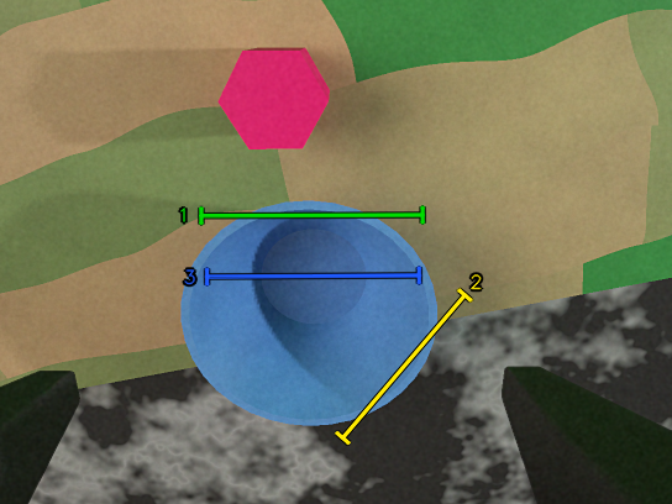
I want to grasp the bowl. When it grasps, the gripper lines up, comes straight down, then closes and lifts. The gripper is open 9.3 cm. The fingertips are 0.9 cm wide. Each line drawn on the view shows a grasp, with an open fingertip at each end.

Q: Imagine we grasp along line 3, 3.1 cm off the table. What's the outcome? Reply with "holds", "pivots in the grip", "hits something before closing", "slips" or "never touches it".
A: hits something before closing
